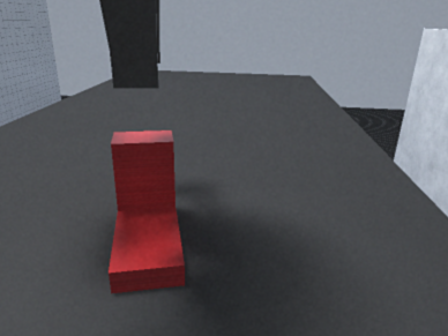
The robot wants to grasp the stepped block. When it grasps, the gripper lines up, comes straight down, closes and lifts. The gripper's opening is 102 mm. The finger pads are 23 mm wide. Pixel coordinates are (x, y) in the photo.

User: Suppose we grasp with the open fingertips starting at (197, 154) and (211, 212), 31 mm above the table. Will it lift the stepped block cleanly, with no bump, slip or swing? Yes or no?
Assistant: No
